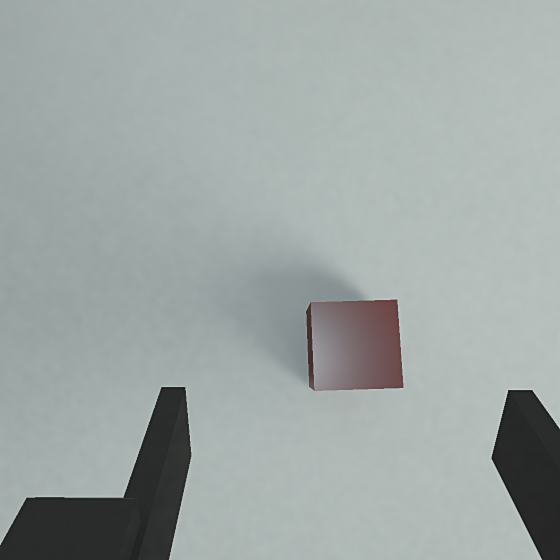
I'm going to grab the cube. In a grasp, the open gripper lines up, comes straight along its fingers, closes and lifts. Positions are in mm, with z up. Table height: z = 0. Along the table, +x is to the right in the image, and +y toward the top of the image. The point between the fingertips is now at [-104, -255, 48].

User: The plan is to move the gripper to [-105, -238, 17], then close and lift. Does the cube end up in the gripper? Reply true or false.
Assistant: true
